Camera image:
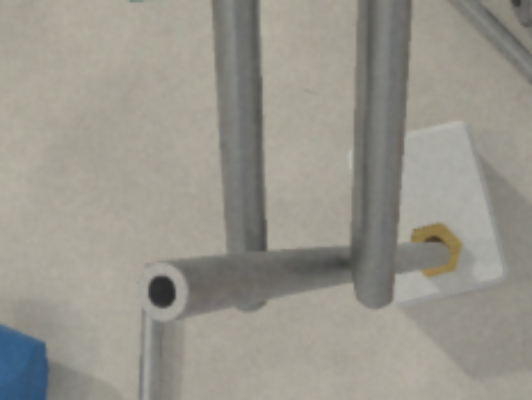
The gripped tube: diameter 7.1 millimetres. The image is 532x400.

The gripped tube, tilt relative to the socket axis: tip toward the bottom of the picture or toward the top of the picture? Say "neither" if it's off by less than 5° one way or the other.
neither
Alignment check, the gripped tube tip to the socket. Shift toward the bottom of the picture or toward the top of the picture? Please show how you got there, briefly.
Tip at [436, 254], socket at [434, 249]
Gap along the axis ≈ 3.1 mm
Pushed straight in, it lands at [435, 254]
Its miss has a component of 4.3 px toward the bottom of the picture
Scale that way ≈ 3.54 px/mm
Offset = 4.3 / 3.54 = 1.2 mm
Final answer: up
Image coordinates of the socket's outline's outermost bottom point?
[434, 262]
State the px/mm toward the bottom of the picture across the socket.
3.5
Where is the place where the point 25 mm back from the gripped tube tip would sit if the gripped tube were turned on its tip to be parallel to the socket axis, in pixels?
[448, 256]
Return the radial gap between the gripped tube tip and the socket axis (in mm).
1.2
